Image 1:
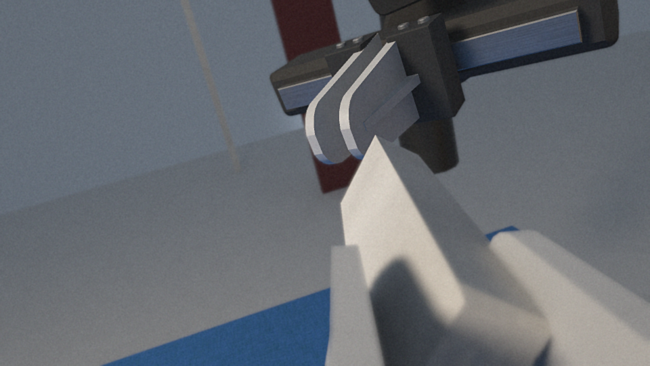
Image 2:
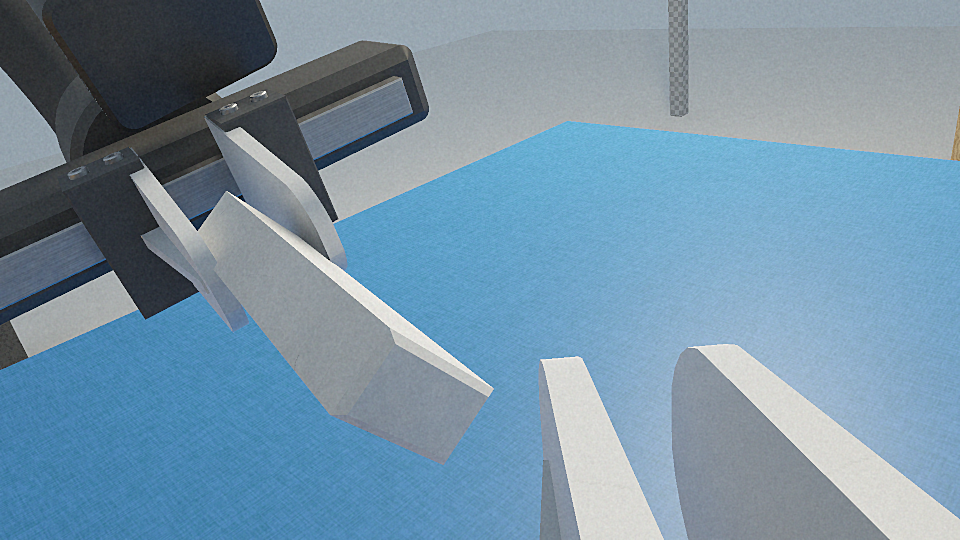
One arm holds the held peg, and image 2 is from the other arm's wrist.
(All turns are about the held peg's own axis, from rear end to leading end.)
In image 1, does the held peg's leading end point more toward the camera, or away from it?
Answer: away

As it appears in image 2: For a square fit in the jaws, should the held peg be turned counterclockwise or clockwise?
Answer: clockwise

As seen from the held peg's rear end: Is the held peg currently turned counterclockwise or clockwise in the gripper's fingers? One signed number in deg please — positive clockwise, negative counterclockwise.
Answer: 30
